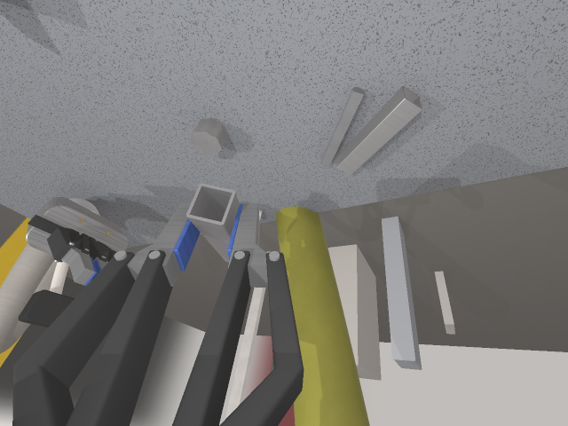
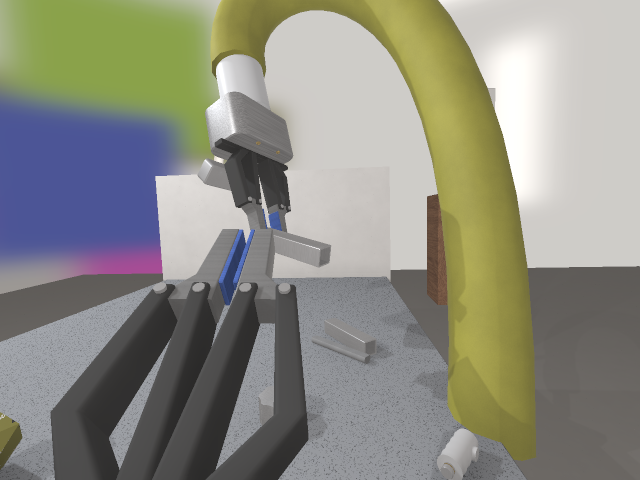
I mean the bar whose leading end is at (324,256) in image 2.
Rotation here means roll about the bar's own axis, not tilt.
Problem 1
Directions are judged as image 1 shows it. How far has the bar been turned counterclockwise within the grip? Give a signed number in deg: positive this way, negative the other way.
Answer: -14
